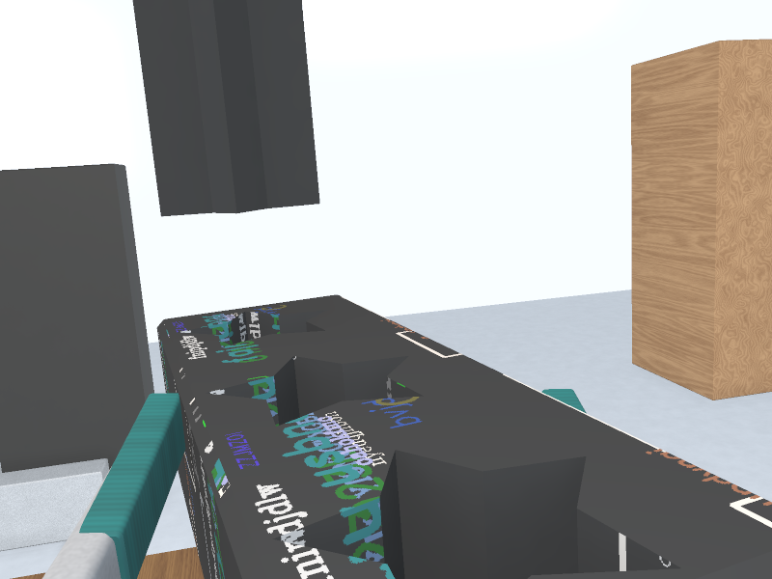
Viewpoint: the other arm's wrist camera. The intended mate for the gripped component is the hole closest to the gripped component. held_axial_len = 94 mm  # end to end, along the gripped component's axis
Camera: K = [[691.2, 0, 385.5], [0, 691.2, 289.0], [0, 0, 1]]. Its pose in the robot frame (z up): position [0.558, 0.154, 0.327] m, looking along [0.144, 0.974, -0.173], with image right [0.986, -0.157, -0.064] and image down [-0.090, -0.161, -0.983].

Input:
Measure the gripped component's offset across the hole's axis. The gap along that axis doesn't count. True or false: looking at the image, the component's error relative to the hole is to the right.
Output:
False
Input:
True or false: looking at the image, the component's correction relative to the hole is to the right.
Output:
True
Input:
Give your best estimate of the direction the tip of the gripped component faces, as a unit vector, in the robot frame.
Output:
[0.01, 0.00, -1.00]
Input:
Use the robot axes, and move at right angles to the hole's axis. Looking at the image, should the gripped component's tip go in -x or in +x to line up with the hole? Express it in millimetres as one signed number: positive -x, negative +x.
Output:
-1.5
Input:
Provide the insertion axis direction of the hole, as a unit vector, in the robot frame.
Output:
[0.01, 0.00, -1.00]
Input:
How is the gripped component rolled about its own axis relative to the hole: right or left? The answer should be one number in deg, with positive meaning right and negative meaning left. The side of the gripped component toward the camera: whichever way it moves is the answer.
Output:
22
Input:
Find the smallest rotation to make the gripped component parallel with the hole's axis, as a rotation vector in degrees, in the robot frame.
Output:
[0, 0, 0]
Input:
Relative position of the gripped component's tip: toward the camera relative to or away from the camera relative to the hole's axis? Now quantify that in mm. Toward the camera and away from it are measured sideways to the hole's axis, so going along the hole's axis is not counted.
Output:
Away, 10.4 mm
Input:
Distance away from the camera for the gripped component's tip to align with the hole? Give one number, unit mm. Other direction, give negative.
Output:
-10.4
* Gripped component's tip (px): [243, 208]
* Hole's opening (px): [260, 325]
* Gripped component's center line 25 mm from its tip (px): [232, 112]
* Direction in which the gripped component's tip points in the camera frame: [0.07, 0.98, 0.18]
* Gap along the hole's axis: 30.0 mm
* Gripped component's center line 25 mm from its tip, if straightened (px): [232, 112]
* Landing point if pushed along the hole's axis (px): [255, 317]
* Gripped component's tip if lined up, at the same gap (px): [247, 210]
